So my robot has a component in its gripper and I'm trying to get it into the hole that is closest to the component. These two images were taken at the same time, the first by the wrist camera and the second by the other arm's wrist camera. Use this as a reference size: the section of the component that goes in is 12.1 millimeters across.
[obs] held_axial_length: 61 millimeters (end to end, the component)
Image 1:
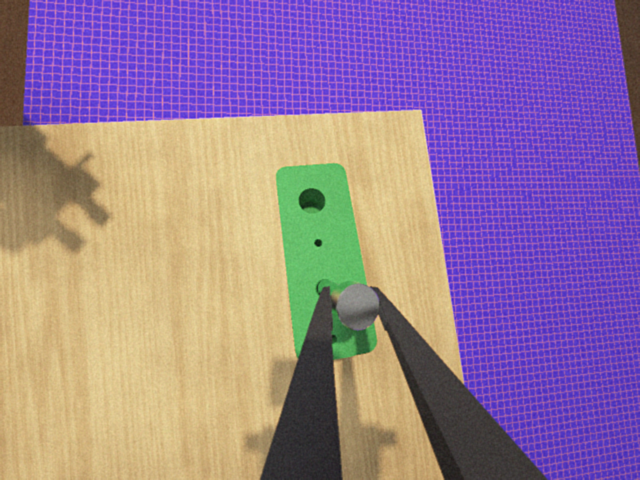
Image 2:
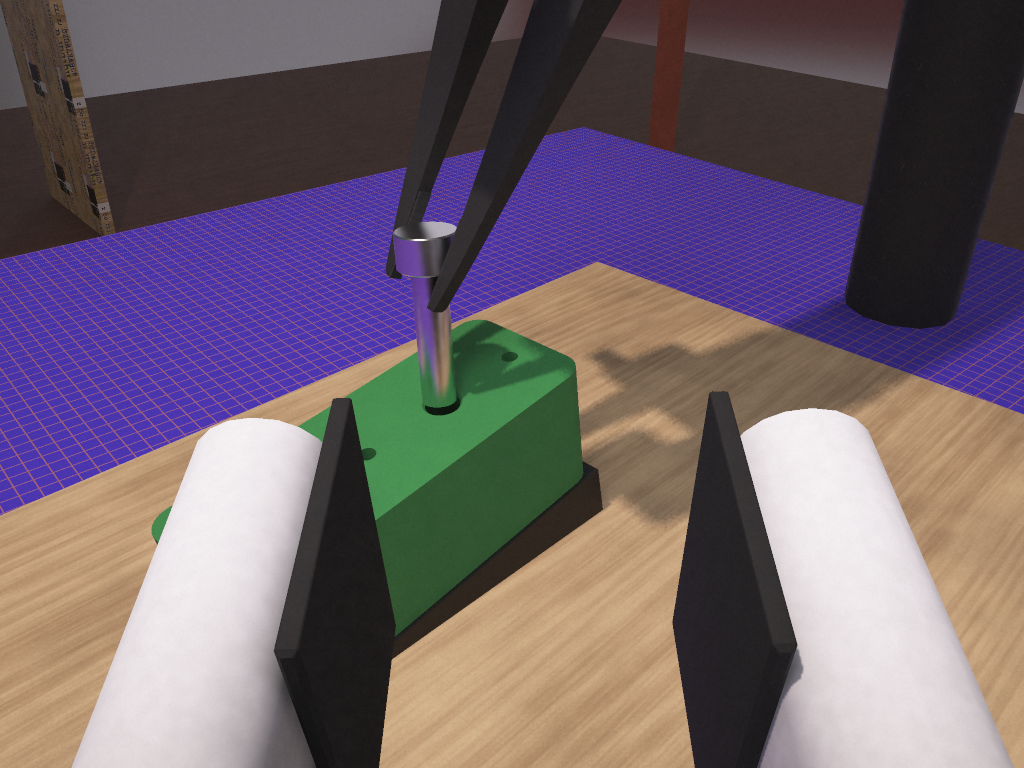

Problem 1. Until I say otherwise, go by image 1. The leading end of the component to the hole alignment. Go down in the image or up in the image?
Down

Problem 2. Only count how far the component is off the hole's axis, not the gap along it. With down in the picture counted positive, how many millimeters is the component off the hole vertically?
-1 mm

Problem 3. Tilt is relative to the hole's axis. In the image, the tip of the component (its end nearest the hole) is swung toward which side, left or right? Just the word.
left

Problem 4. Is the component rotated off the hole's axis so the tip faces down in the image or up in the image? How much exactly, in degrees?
Up, 10 deg

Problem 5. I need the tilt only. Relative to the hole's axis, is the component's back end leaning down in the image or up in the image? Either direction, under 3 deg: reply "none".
Down

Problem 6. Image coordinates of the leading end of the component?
(326, 287)

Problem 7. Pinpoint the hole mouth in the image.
(325, 288)

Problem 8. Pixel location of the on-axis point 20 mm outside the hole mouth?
(329, 288)

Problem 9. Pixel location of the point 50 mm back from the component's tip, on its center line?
(350, 302)

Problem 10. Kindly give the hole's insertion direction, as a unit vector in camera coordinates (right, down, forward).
[-0.11, 0.23, 0.97]

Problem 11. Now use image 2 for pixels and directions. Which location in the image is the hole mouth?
(442, 402)

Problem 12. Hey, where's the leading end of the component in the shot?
(439, 399)

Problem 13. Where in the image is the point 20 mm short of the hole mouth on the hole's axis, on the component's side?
(433, 356)

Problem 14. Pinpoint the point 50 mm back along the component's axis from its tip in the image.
(428, 263)

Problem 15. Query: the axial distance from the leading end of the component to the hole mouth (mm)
1 mm

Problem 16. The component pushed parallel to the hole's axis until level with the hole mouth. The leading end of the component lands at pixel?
(440, 402)

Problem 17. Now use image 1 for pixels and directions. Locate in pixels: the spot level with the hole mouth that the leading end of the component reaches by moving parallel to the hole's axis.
(325, 288)

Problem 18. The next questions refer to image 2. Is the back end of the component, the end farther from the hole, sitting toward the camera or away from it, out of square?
Away from it

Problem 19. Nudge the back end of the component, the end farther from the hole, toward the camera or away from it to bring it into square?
Toward the camera
